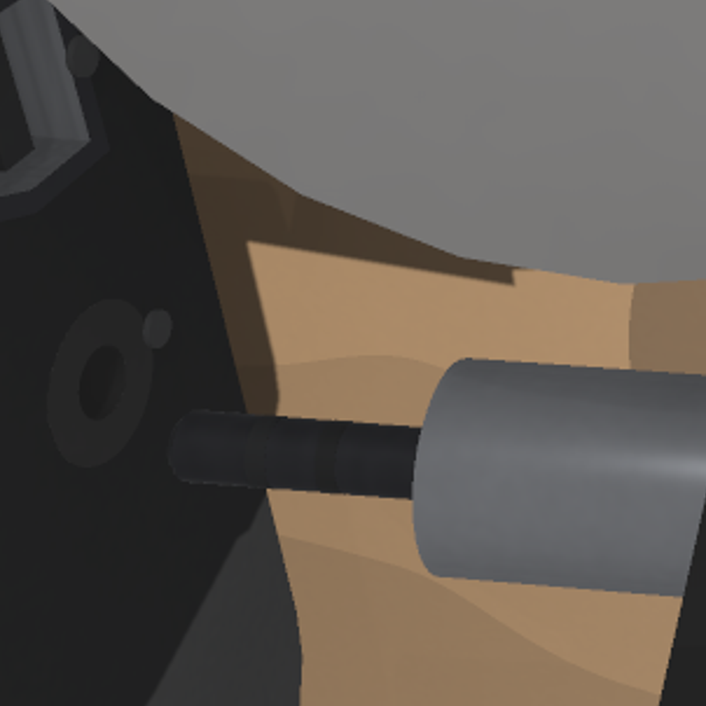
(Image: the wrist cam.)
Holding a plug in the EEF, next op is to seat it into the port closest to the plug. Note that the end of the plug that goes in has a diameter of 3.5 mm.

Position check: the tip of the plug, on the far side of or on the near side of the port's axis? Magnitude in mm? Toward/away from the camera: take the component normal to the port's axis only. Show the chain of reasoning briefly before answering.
Tip at (180, 444), port at (102, 382)
Gap along the axis ≈ 5.3 mm
Pushed straight in, it lands at (82, 433)
Its miss has a component of 9.0 px to the near side
Scale that way ≈ 11.98 px/mm
Offset = 9.0 / 11.98 = 0.8 mm
=> Near side, 0.8 mm
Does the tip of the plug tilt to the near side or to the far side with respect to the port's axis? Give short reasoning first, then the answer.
If it were straight, the plug would be seen about 60° from end-on
It's seen about 62° from end-on
Its tail end leans 62 - 60 = 2° to the far side, so its tip points to the near side
=> Near side
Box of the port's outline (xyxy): [77, 344, 125, 420]
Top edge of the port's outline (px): (109, 344)
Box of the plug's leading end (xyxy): [167, 419, 193, 470]
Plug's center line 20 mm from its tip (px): (576, 475)
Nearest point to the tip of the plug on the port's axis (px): (199, 393)
